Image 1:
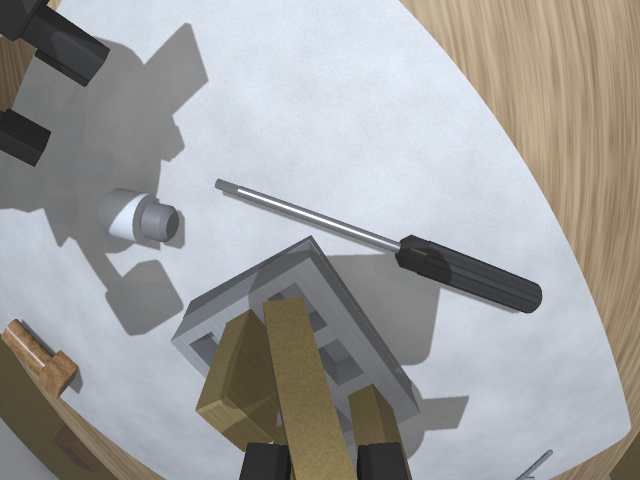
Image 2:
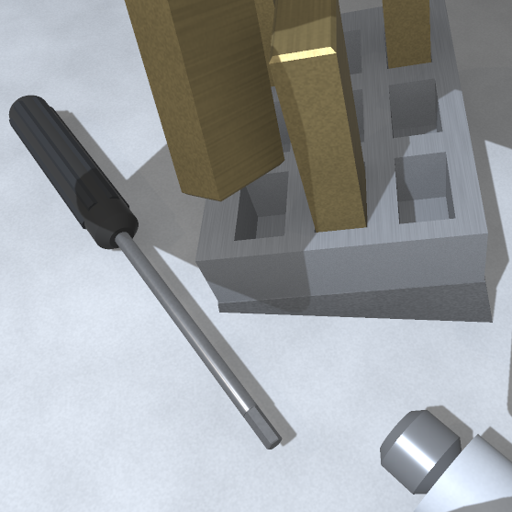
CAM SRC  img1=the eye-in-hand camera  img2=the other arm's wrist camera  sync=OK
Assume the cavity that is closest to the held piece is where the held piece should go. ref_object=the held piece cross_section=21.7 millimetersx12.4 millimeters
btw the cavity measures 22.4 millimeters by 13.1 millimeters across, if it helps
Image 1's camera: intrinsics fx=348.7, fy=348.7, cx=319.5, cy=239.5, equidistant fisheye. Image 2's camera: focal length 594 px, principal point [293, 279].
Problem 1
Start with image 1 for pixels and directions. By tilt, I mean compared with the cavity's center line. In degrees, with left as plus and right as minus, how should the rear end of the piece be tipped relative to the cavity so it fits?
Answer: +13.0°
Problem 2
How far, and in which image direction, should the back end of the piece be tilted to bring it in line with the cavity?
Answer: 13.0° to the left
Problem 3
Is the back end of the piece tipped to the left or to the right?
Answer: right
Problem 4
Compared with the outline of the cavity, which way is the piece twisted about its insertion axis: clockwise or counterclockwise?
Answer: It's twisted clockwise.
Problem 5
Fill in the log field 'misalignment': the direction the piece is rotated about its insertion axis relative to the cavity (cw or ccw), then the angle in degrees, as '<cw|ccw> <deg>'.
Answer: cw 32.2
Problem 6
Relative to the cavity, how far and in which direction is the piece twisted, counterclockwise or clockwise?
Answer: It's twisted 32.2° clockwise.
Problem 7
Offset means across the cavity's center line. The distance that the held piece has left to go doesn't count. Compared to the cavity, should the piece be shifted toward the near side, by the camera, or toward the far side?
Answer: Toward the far side, 7 mm.
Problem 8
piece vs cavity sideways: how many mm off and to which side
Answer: 5 mm, left
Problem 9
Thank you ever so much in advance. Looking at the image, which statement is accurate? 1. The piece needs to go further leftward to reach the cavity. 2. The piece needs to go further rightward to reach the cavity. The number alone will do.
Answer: 2
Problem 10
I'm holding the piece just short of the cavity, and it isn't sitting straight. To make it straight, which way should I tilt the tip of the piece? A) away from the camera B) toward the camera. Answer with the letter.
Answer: A
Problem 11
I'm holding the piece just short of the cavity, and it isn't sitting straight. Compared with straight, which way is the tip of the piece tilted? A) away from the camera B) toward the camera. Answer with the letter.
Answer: B
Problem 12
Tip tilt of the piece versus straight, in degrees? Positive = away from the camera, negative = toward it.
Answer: -17.7°
